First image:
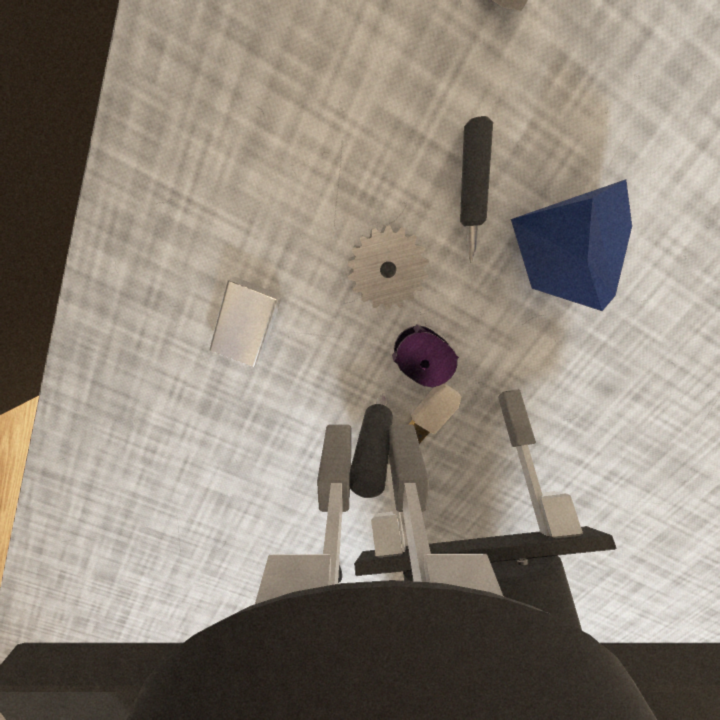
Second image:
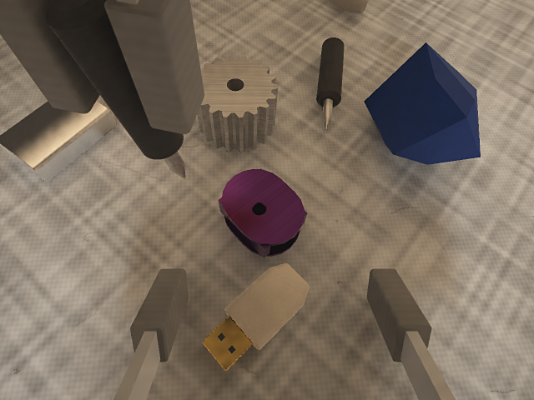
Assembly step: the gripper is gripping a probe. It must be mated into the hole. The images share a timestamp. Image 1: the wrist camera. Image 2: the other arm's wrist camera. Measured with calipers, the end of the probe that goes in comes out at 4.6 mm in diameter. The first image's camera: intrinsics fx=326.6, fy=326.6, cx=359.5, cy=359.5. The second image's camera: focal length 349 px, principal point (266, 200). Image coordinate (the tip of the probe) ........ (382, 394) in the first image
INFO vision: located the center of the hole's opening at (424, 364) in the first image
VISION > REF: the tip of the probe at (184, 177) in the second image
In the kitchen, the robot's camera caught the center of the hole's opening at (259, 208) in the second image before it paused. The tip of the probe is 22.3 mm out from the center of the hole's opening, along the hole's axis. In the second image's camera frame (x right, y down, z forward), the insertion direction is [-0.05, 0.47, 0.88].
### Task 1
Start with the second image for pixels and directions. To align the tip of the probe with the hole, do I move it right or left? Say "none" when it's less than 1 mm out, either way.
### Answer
right

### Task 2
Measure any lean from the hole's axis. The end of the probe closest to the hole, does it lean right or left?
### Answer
It leans right.

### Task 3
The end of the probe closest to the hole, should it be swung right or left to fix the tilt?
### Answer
It should be swung left.
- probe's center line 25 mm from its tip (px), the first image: (377, 424)
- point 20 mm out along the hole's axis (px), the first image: (432, 380)
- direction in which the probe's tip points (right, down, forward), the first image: [0.15, -0.39, 0.91]
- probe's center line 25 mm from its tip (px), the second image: (152, 126)
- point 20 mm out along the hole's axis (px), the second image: (260, 181)
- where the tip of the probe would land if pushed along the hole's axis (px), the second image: (194, 209)
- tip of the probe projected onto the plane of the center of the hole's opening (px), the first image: (380, 374)
